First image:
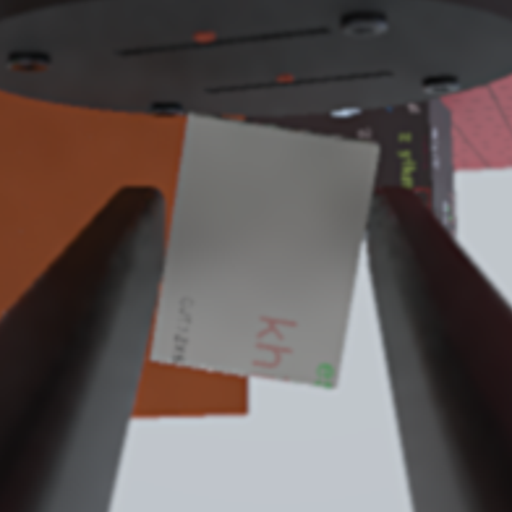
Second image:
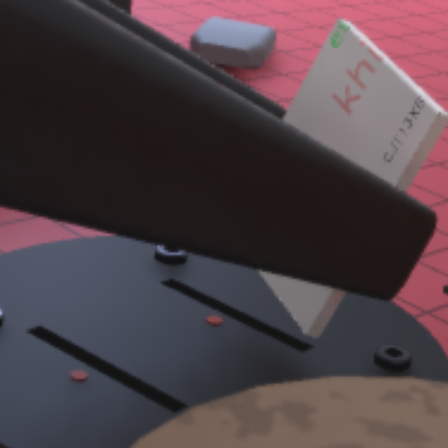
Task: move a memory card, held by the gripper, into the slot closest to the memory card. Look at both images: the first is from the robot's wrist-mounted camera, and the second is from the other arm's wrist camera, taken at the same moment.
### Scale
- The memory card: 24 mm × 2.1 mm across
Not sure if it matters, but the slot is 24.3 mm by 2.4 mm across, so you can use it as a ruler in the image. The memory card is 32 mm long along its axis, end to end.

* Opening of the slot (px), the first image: (296, 82)
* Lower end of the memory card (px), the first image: (284, 128)
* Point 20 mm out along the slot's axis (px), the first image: (300, 246)
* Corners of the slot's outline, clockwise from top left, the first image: (201, 89), (389, 71), (394, 75), (209, 93)
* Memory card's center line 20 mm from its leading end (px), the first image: (258, 282)
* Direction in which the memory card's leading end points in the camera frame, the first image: [0.16, -0.98, -0.11]
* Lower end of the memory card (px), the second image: (268, 280)
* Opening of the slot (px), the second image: (234, 313)
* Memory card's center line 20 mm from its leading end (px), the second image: (344, 149)
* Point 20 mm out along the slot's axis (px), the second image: (254, 168)
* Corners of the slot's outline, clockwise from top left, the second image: (159, 282), (171, 278), (314, 346), (302, 352)
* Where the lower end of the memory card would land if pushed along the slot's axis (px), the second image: (263, 315)
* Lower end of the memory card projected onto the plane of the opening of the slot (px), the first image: (283, 88)
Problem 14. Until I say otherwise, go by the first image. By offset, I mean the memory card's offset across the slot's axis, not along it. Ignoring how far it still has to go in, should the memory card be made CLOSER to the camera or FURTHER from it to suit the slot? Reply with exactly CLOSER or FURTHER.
CLOSER
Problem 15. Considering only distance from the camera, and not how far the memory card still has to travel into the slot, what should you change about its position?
Move it closer to the camera
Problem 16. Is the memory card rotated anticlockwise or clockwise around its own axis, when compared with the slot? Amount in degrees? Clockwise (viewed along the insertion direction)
21° clockwise
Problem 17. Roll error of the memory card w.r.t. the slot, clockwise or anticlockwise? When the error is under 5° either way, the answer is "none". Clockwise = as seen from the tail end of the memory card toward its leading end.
Clockwise
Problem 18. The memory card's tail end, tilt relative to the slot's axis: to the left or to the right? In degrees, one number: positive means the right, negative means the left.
-11
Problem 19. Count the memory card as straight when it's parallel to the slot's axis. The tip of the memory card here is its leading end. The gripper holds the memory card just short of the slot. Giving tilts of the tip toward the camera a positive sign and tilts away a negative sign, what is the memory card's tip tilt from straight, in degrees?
+17°
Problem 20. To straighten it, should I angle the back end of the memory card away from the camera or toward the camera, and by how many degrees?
Toward the camera, 17 degrees
